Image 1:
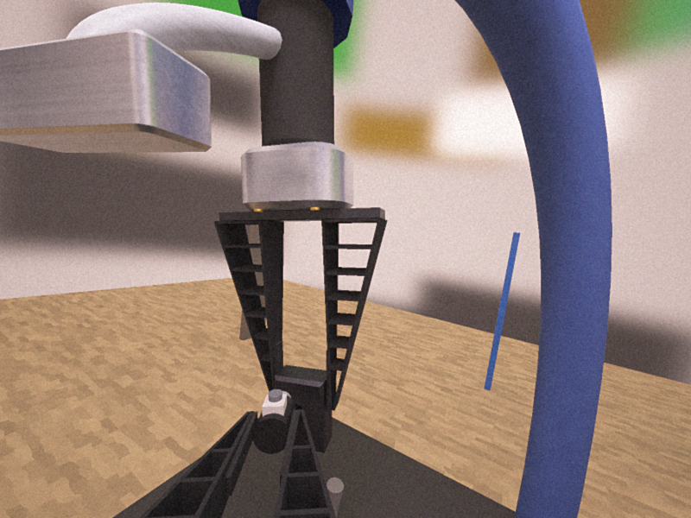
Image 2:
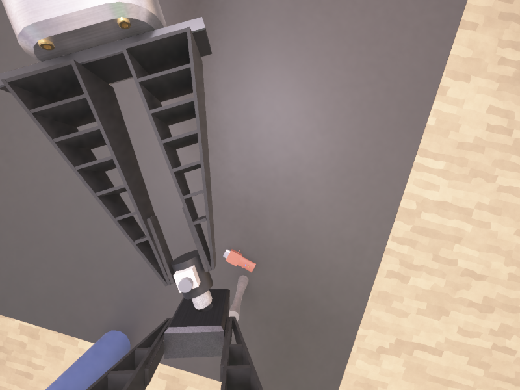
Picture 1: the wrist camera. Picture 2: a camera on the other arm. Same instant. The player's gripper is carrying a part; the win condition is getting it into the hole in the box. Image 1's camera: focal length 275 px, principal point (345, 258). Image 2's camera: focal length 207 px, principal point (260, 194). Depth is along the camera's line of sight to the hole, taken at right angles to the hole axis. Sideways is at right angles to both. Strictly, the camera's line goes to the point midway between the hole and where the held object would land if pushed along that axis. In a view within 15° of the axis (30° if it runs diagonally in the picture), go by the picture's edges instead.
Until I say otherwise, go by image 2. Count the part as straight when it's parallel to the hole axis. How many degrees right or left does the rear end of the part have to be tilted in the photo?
18.6° right.

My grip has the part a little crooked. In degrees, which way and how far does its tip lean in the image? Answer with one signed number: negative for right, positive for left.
-18.6°

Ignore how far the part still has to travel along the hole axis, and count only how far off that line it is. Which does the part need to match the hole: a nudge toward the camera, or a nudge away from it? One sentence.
It needs a nudge away from the camera.

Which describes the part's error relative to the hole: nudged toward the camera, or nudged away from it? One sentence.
It's nudged toward the camera.
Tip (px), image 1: (282, 399)
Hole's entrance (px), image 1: (295, 412)
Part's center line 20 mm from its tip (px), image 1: (275, 421)
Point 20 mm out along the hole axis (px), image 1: (279, 434)
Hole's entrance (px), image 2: (204, 306)
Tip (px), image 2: (204, 304)
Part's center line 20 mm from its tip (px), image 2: (192, 273)
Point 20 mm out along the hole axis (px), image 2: (204, 277)
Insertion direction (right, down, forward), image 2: [-0.02, 1.00, 0.06]
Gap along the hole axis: 11 mm
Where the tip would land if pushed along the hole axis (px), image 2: (204, 321)
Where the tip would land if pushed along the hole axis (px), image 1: (291, 389)

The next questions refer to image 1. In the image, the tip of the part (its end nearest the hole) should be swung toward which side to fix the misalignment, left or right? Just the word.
right

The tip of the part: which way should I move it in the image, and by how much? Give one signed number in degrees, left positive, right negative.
-14.7°

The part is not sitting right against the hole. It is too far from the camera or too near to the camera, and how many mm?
Too near to the camera, by 10 mm.

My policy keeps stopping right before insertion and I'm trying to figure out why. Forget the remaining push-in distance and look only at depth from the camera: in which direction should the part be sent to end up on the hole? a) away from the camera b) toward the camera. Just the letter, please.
a
